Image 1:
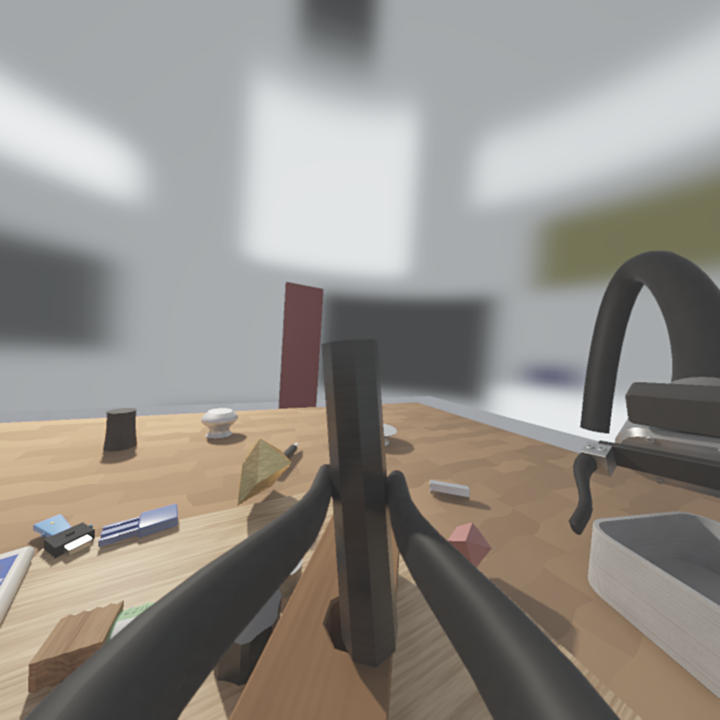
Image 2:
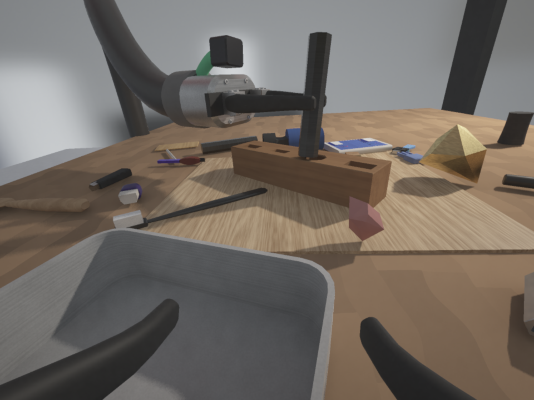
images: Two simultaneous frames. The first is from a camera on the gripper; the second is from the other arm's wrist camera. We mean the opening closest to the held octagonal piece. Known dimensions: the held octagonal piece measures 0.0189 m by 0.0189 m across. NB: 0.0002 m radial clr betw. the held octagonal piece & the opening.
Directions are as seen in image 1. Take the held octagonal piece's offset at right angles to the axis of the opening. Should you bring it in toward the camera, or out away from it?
Out away from it

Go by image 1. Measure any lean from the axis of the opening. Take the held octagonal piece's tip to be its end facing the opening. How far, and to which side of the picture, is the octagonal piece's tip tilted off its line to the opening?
8° to the right

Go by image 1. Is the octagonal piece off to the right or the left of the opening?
It's off to the right.

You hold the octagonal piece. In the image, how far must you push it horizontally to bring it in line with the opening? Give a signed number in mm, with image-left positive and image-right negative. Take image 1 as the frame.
+7 mm
